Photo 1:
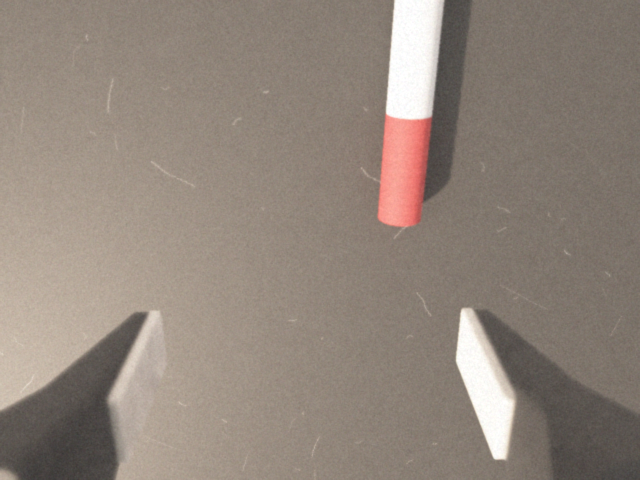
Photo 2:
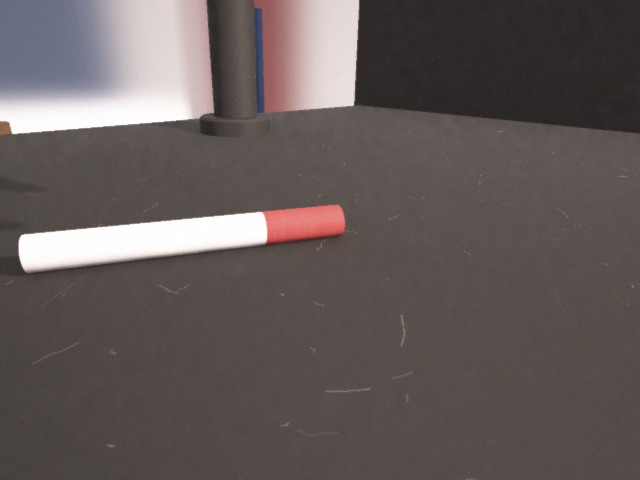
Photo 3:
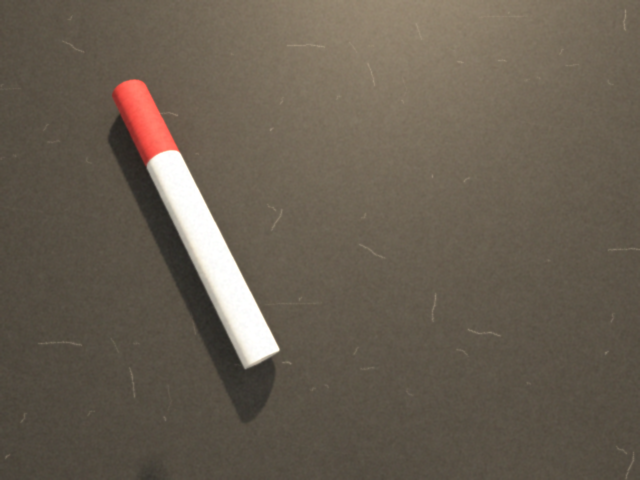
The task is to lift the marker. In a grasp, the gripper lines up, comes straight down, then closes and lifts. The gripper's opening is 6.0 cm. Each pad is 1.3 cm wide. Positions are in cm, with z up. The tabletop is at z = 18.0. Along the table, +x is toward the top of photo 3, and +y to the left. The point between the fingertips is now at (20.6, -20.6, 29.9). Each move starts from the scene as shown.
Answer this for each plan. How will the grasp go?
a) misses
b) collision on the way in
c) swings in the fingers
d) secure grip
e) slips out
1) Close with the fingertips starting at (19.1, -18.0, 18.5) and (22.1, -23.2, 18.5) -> b
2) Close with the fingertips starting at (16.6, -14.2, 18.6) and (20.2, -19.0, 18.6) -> d
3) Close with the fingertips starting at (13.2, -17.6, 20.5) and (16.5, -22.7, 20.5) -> a
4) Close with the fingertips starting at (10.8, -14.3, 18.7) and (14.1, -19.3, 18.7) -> b
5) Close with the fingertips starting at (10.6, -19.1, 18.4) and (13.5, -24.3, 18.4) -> d
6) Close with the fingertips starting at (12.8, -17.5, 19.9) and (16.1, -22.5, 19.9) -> a
